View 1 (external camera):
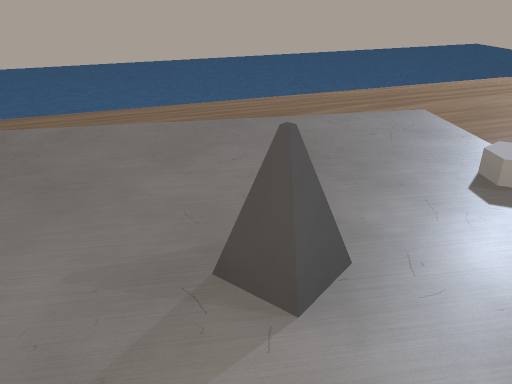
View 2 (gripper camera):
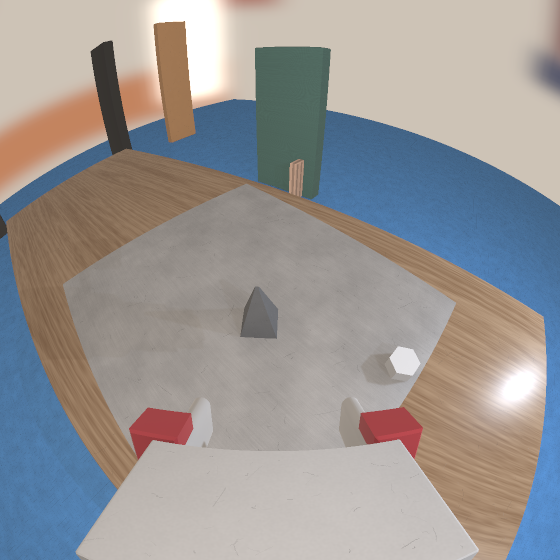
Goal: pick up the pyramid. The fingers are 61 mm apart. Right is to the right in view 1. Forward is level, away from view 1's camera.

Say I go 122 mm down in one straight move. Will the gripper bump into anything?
No.
